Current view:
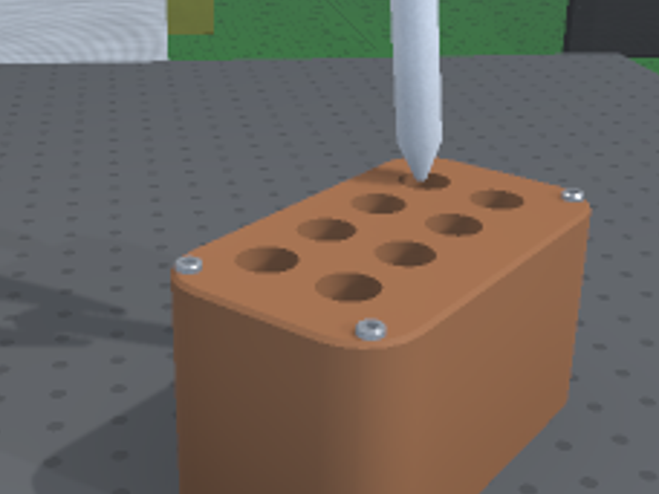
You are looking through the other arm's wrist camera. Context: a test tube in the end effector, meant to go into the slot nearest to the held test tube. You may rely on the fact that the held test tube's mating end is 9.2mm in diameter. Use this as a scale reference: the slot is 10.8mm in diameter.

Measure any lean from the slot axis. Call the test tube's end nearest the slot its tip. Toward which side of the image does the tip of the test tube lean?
Right
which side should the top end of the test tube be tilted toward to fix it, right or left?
right
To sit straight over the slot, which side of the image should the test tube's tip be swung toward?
Left
